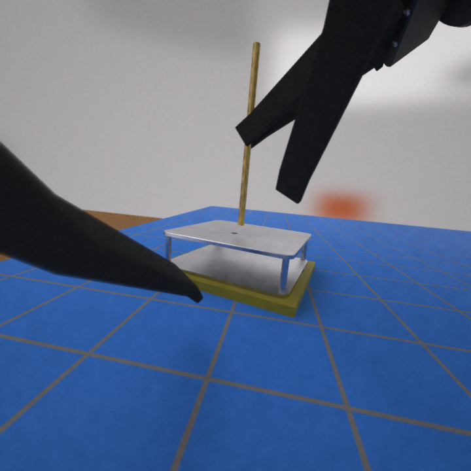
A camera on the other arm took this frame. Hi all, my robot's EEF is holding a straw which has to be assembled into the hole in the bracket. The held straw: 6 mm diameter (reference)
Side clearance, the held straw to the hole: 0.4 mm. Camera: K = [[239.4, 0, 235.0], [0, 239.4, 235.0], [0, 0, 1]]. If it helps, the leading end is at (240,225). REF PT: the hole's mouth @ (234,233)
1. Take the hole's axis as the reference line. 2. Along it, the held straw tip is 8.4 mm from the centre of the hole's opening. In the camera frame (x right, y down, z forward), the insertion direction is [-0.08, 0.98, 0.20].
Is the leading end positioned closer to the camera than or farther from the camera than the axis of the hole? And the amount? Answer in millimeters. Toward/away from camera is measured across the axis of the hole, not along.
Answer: Hard to tell from this view: somewhere between 5 mm closer and 16 mm farther. A closer look or another angle would help.
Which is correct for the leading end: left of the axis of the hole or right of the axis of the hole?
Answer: Right
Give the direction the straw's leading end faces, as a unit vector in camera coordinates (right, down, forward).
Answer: [-0.08, 0.98, 0.20]
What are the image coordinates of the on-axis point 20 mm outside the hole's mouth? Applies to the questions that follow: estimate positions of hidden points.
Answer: (235,212)
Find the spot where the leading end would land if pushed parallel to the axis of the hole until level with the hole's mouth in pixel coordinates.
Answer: (240,233)
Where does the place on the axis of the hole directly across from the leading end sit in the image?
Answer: (234,224)
